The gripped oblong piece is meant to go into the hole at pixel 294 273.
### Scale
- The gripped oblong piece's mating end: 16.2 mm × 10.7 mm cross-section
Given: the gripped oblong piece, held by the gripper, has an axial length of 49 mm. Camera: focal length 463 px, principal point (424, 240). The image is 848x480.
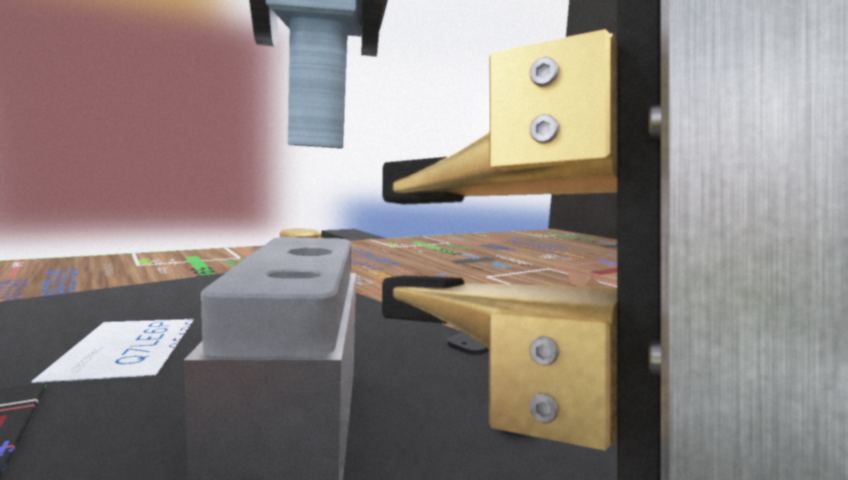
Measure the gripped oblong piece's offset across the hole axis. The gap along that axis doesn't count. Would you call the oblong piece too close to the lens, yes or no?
Yes
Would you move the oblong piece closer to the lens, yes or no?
No
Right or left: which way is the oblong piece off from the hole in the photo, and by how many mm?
Right, 6.3 mm
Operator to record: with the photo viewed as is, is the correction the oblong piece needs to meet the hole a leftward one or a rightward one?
Leftward
